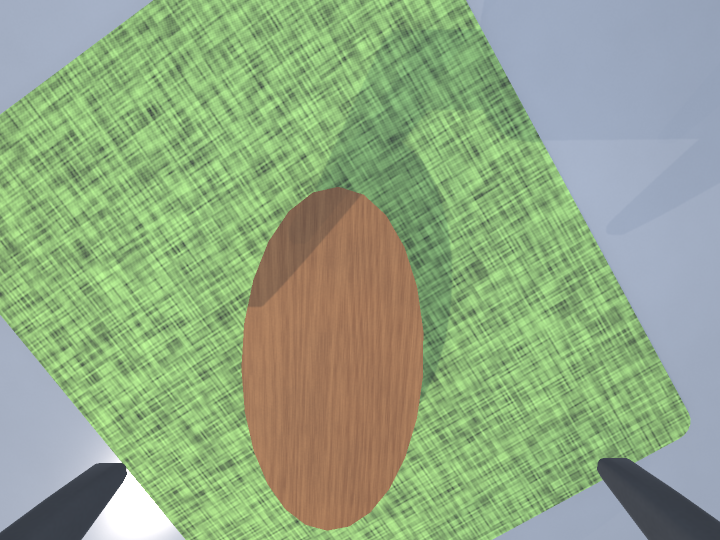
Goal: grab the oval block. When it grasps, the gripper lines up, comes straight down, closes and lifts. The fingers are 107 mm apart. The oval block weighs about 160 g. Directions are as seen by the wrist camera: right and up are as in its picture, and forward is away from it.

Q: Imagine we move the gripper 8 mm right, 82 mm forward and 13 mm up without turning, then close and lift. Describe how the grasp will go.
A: It's held firmly, and lifts cleanly.

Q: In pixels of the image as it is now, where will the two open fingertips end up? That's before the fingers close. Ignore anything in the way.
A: (256, 345) and (501, 342)
